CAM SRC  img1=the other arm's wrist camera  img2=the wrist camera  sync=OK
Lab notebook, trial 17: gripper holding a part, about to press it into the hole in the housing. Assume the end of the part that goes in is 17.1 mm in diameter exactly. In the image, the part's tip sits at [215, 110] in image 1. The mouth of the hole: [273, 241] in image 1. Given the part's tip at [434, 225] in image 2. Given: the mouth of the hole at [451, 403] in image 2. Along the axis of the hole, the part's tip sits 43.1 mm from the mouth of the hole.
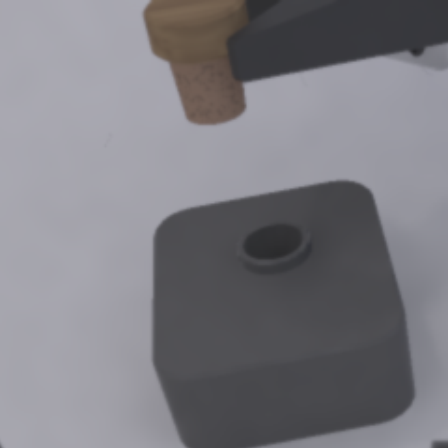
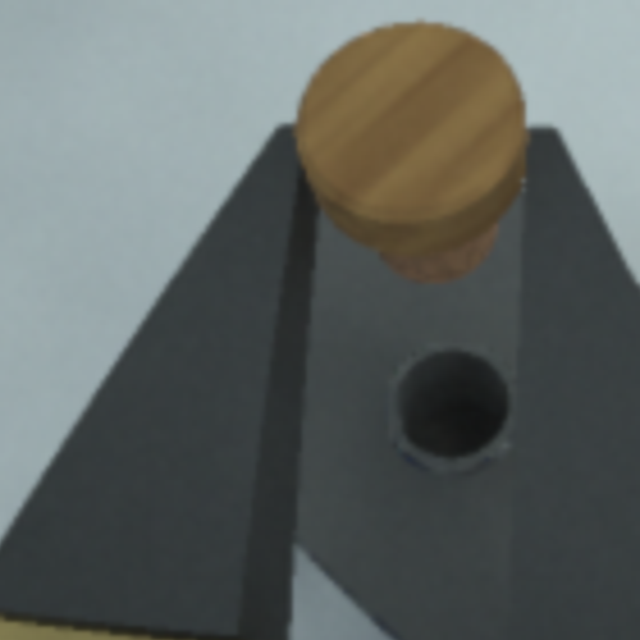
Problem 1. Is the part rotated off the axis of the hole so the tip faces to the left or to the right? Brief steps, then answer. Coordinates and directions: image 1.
Tip at [215, 110]
20 mm back along its center line: [198, 31]
If it were straight, that would be at [196, 32]
The difference has a component of 2.6 px to the right
At about 4.24 px/mm, that's 2.6 / 4.24 = 0.6 mm
Its back end leans asin(0.6 / 20) = 2° that way, so its tip points to the left
=> left
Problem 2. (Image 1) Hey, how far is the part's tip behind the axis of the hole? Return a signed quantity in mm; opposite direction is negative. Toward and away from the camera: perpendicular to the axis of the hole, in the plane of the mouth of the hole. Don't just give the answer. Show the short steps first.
Image 1: tip at [215, 110], hole at [273, 241]
Image 2: tip at [434, 225], hole at [451, 403]
Let g be the gap along the axis, d the offset away from image 1's camera, and s the offset to the right in image 1
s ≈ -6.8 mm
In image 1 it looks 34.2 mm out along the axis: 0.84 g + 0.54 d + 0.01 s = 34.2
In image 2 it looks 21.3 mm out along the axis: 0.35 g - 0.77 d - 0.53 s = 21.3
Solving: g = 43.0 mm, d = -3.4 mm
=> -3.4
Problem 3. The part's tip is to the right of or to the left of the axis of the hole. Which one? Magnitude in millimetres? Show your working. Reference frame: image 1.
Tip at [215, 110], hole at [273, 241]
Gap along the axis ≈ 43.1 mm
Pushed straight in, it lands at [251, 253]
Its miss has a component of 24.1 px to the left
Scale that way ≈ 3.56 px/mm
Offset = 24.1 / 3.56 = 6.8 mm
=> left, 6.8 mm
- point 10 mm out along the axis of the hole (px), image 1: [266, 211]
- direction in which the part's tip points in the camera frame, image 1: [0.10, 0.72, 0.69]
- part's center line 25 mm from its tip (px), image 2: [410, 121]
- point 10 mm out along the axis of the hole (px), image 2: [445, 380]
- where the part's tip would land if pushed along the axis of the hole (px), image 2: [463, 357]
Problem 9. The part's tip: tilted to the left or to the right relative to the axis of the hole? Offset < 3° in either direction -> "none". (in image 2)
none
